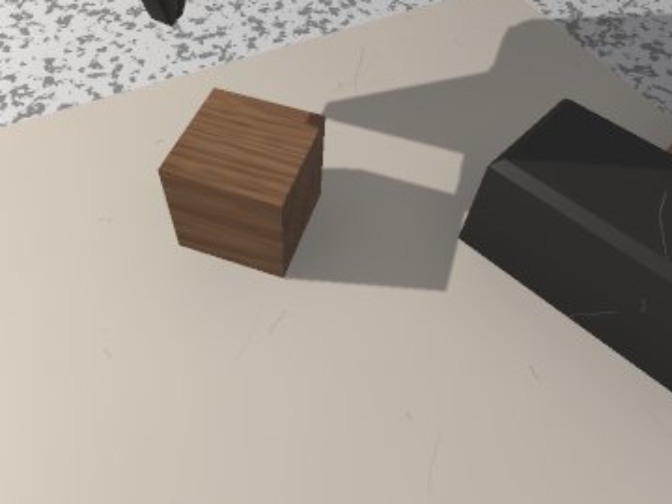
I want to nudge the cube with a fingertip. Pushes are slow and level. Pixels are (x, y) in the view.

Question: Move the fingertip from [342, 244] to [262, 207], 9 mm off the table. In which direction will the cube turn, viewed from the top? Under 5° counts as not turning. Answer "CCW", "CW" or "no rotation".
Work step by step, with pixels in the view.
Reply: In the view, it goes mostly left.
The center of mass is at [248, 183]. Projected to the push's height, it's at [250, 203].
The push's line passes through the center of mass.
Pushing left, through the center of mass, slides it with almost no turn.
Answer: no rotation
